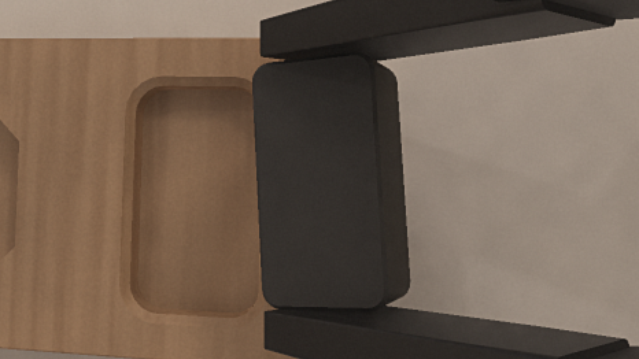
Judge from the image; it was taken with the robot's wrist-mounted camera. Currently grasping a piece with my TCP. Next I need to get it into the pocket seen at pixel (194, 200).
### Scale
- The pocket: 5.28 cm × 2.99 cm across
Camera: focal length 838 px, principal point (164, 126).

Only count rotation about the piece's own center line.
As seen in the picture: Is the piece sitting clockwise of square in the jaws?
No
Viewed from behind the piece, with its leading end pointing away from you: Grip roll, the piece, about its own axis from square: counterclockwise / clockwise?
Counterclockwise
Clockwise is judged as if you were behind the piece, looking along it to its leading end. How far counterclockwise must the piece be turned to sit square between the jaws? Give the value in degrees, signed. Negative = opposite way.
-2
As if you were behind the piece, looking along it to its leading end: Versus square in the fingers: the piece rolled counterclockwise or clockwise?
Counterclockwise
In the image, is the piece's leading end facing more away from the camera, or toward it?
Away
